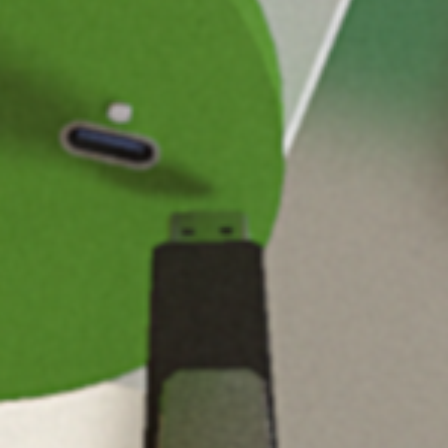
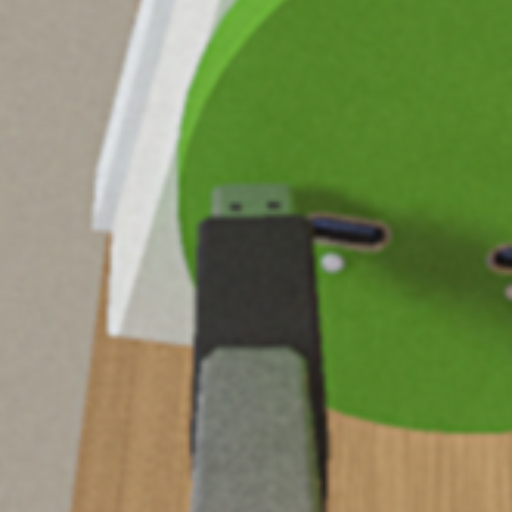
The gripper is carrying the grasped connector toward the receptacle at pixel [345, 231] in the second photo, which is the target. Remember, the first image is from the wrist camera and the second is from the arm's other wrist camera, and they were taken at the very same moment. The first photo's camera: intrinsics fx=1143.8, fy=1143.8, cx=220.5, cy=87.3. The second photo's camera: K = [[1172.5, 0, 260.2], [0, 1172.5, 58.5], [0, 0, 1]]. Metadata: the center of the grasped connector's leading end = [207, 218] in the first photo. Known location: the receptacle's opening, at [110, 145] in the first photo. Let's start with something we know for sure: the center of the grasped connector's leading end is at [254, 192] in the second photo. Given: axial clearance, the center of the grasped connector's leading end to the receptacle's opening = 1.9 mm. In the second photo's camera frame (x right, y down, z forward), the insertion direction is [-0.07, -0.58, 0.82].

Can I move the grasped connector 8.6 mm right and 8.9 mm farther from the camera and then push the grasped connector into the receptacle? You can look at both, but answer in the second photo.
Not yet. Swing the grasped connector's back end 2.8 deg right, pivoting on its tip. Roll it 16.1 deg clockwise, as seen from its back end. Then make that move, and push it straight in.
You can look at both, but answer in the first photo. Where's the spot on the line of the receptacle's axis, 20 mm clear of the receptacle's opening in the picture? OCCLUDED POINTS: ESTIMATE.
[85, 292]
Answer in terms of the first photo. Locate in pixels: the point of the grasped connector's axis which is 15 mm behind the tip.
[208, 329]
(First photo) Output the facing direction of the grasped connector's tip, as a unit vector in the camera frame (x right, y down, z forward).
[-0.02, -0.58, 0.81]
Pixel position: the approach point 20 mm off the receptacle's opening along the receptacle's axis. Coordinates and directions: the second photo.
[372, 384]
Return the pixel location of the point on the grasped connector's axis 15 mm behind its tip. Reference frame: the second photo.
[256, 306]
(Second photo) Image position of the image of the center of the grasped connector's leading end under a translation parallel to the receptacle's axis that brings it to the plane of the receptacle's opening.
[253, 179]
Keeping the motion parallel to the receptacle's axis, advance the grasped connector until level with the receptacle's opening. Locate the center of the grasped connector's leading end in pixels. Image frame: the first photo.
[208, 205]
